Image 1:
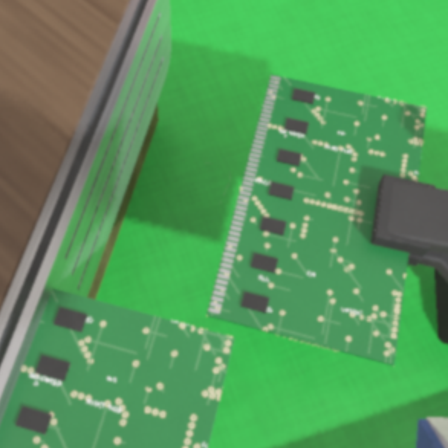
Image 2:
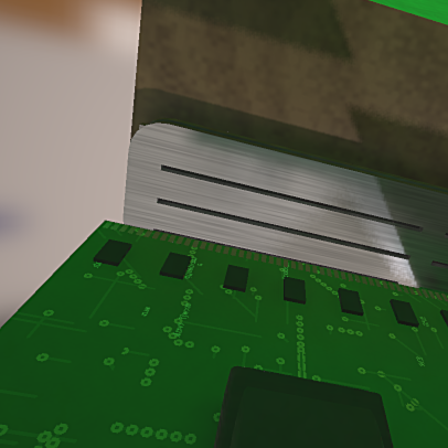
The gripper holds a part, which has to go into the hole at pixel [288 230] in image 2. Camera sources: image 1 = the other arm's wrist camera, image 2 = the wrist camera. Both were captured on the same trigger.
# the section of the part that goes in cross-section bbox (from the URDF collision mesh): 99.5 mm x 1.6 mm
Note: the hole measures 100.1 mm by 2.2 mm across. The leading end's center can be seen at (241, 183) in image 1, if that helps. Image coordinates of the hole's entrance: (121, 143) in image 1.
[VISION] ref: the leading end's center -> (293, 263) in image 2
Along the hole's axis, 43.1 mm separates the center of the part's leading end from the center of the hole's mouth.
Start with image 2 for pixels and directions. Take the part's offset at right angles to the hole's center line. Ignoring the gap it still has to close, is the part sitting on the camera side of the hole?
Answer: Yes

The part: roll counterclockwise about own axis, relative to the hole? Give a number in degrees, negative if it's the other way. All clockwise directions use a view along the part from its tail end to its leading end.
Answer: 0

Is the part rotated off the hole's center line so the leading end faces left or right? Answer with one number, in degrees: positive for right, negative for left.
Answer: 0

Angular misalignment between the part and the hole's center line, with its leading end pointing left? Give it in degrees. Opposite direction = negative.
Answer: 0

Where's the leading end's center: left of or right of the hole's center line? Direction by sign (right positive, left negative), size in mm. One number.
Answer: 1.3

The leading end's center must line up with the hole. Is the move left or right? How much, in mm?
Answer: left, 1.3 mm

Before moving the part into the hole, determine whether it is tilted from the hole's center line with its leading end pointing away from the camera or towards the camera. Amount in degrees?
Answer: 0°
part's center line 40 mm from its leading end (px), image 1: (354, 210)
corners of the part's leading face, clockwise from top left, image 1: (269, 79), (269, 81), (208, 308), (208, 307)
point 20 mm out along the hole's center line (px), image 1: (176, 156)
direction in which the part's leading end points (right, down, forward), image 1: [-0.96, -0.23, 0.14]
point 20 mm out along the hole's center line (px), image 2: (289, 257)
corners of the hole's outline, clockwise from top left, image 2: (163, 199), (406, 254), (404, 259), (162, 204)
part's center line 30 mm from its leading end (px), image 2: (295, 341)
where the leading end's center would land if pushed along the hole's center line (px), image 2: (291, 201)
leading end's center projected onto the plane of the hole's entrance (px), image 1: (125, 156)
